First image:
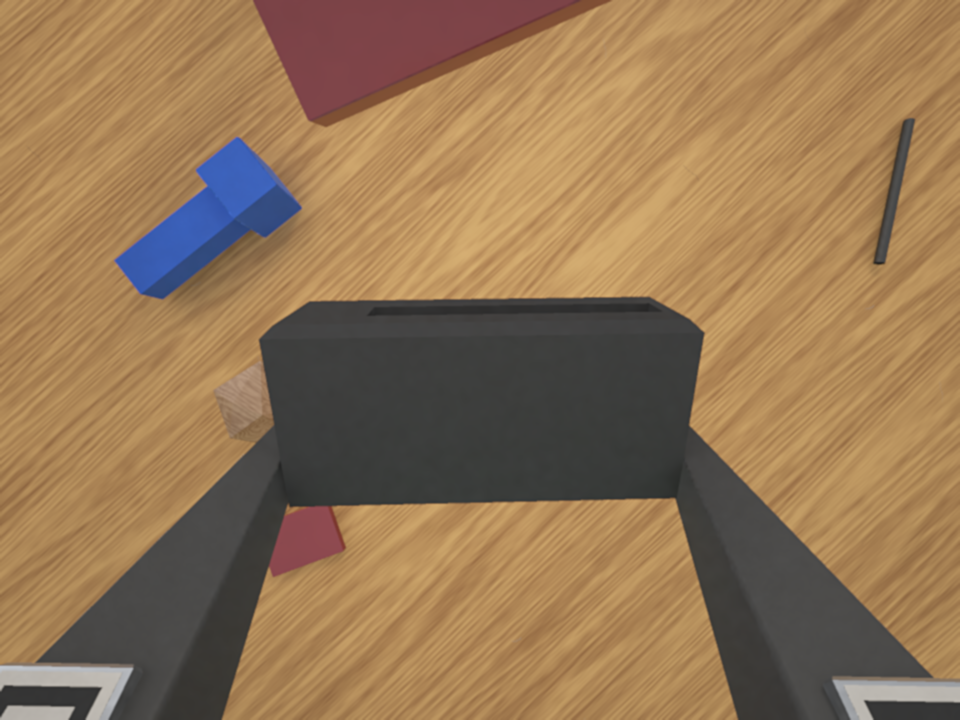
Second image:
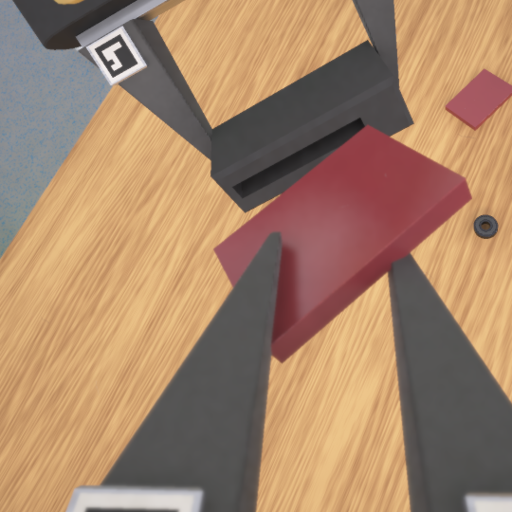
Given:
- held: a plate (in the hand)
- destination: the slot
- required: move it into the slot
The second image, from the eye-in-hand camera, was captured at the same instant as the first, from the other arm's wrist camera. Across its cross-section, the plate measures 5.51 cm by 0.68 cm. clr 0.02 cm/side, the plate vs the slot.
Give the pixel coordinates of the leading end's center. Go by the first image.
(509, 39)
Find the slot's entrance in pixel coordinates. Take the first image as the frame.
(514, 309)
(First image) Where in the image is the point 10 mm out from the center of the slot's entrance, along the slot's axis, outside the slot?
(515, 256)
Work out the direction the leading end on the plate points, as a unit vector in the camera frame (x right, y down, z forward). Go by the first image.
[0.35, 0.87, 0.34]
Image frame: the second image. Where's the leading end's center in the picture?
(298, 192)
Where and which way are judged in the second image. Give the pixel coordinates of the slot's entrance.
(298, 159)
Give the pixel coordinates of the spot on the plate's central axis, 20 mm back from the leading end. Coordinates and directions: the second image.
(332, 227)
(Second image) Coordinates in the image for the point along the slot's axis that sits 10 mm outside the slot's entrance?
(302, 175)
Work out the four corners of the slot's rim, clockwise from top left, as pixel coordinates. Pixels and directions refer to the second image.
(231, 187), (360, 117), (367, 131), (242, 198)
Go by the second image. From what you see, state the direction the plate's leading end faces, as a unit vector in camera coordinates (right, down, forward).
[-0.47, -0.42, 0.78]
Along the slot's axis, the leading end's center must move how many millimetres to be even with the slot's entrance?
39 mm
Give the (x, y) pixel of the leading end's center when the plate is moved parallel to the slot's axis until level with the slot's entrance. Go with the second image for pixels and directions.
(282, 122)
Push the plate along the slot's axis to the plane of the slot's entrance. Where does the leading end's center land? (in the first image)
(505, 335)
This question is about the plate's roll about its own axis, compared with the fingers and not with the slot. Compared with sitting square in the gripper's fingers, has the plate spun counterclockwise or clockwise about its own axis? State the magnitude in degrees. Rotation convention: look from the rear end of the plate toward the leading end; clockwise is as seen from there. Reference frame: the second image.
29 degrees counterclockwise
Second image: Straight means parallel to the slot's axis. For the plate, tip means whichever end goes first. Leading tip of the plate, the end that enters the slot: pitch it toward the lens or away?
Toward the lens
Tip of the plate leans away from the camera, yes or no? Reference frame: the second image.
Yes
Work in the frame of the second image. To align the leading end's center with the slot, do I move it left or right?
Right
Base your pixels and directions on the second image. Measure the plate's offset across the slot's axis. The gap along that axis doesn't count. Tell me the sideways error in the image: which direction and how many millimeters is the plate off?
Left, 3 mm
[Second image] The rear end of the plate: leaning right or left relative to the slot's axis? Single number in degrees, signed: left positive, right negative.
-19
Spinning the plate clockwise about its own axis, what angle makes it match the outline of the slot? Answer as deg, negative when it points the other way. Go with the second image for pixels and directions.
-1
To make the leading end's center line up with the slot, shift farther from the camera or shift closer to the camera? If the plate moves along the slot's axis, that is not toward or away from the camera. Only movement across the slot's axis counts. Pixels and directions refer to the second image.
Farther
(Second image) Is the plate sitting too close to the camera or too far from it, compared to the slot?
Too close
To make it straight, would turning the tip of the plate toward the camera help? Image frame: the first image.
Yes
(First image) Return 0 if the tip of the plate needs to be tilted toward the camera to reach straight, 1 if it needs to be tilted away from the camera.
0
